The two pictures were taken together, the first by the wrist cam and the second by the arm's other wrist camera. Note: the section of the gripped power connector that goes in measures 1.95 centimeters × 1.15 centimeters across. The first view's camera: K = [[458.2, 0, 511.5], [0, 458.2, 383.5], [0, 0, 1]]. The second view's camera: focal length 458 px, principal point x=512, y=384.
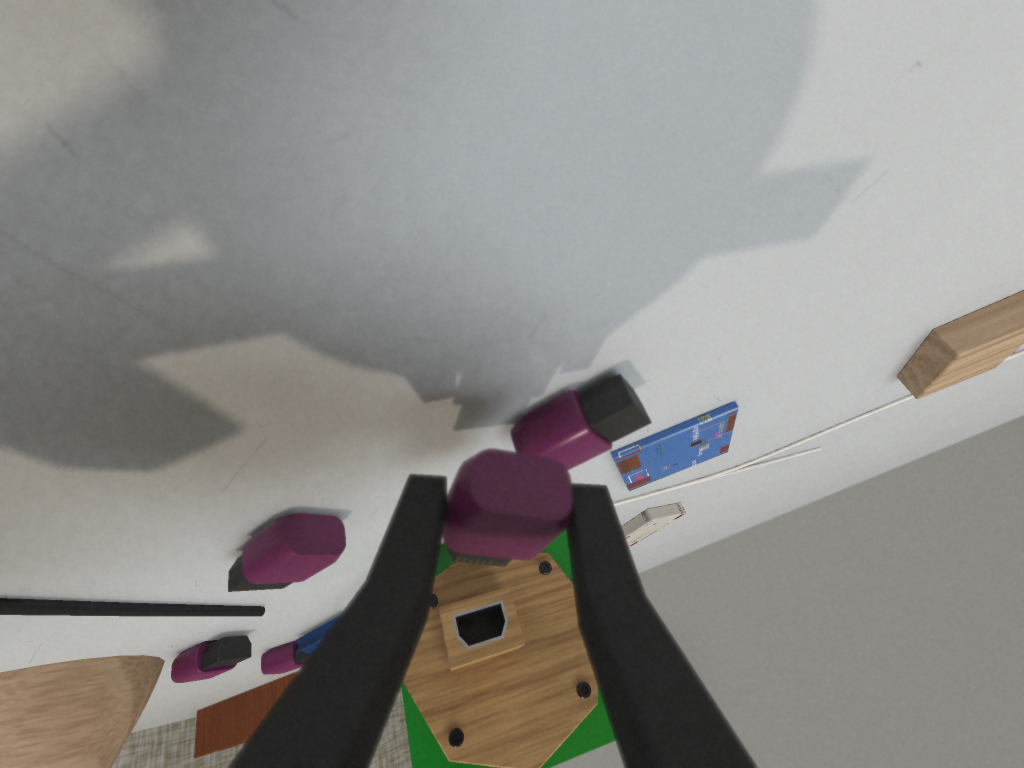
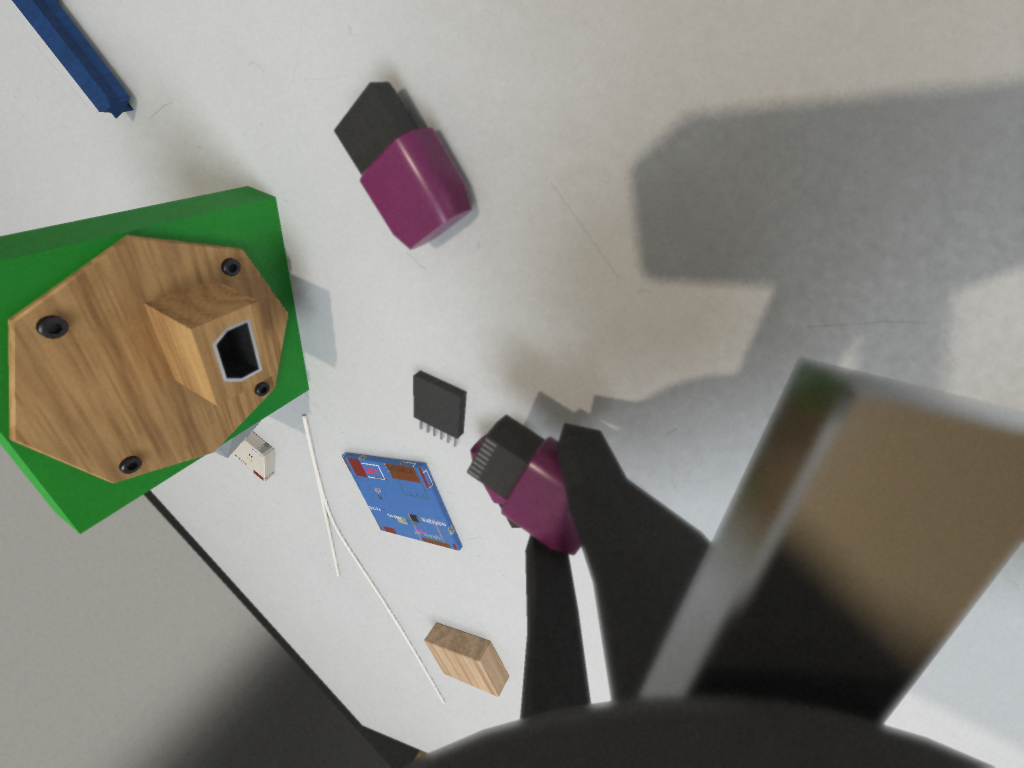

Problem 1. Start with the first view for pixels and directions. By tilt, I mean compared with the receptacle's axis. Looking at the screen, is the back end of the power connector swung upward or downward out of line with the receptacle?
upward
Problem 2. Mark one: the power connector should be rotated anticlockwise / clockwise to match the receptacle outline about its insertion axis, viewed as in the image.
anticlockwise
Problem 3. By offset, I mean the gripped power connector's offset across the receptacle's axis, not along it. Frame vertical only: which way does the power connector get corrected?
Toward the bottom
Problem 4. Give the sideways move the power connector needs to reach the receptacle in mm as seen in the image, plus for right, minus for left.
+7 mm
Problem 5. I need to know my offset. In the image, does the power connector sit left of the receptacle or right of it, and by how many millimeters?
Left of it, 7 mm
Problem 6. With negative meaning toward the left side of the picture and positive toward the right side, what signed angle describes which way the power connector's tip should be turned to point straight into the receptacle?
+9°
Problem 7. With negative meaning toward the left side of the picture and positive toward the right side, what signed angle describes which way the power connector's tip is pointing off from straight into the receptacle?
-9°
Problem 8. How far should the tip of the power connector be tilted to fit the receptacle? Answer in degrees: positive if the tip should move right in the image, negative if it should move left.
+9°
